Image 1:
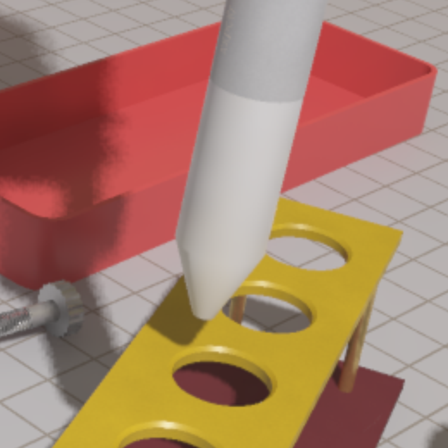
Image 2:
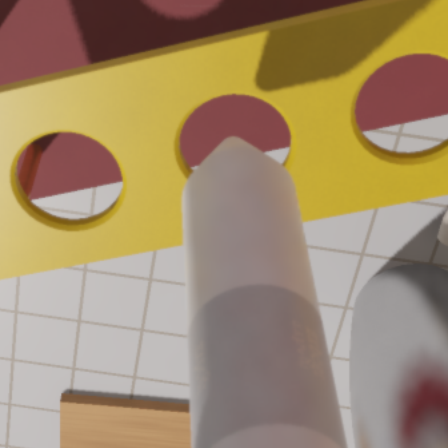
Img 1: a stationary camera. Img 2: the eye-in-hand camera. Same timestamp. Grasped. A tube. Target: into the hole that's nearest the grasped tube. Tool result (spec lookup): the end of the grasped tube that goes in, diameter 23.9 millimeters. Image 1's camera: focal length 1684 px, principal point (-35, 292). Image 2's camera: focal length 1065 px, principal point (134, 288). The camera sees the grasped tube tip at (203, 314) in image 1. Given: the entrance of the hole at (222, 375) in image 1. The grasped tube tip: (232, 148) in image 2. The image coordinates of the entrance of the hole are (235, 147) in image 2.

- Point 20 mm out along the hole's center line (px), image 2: (234, 190)
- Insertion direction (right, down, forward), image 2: [0.08, -0.60, 0.80]
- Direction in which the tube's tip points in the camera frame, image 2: [0.01, -0.61, 0.79]
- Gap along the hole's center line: 0.016 m
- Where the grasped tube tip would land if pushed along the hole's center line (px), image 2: (232, 115)
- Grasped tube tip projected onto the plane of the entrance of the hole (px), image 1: (194, 363)
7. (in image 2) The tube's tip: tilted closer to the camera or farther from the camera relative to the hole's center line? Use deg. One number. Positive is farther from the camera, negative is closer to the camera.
-1
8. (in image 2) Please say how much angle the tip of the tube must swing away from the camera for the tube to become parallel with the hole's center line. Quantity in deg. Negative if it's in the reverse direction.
1
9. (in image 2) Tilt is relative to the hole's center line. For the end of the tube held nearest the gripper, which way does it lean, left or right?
right
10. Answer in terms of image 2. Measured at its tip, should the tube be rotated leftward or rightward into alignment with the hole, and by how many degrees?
Rightward, 4°
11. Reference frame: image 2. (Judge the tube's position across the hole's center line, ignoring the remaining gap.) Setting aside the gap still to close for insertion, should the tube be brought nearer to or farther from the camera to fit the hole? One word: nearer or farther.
farther
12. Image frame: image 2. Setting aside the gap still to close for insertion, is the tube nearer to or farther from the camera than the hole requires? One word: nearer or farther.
nearer
